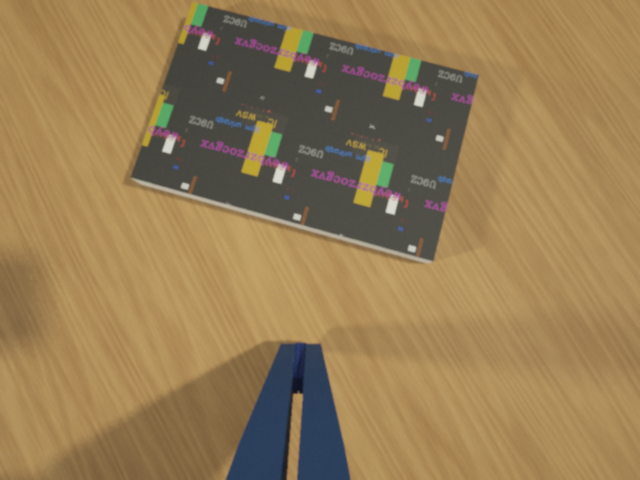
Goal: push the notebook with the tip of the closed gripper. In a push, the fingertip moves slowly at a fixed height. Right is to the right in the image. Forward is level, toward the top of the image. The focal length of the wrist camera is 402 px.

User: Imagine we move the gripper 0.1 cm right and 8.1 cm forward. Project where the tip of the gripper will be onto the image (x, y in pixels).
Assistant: (303, 181)

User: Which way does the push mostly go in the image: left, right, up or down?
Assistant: up

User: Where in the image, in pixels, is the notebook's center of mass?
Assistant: (307, 130)

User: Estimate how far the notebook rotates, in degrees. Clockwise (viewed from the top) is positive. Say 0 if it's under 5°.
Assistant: 0

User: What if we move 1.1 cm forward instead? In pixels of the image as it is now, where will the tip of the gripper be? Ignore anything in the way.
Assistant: (301, 326)
